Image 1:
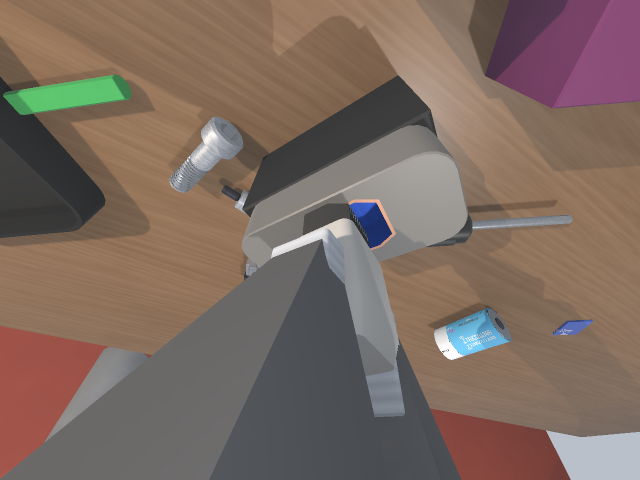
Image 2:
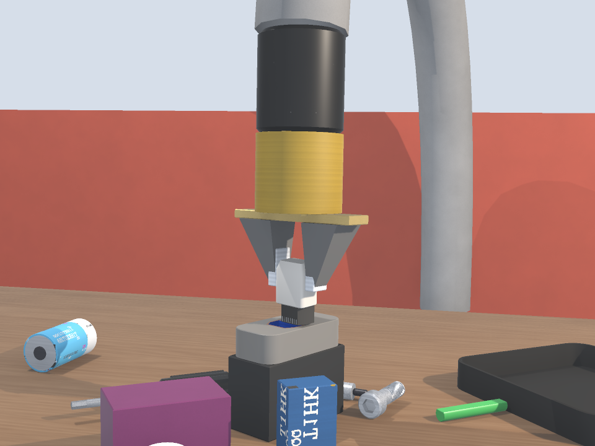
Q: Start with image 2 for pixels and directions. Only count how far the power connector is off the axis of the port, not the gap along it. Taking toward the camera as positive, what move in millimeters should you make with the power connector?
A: 1.8 mm
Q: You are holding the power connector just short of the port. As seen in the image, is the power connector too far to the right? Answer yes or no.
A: Yes
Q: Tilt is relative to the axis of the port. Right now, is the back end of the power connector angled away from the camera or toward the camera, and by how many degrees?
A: Toward the camera, 2 degrees
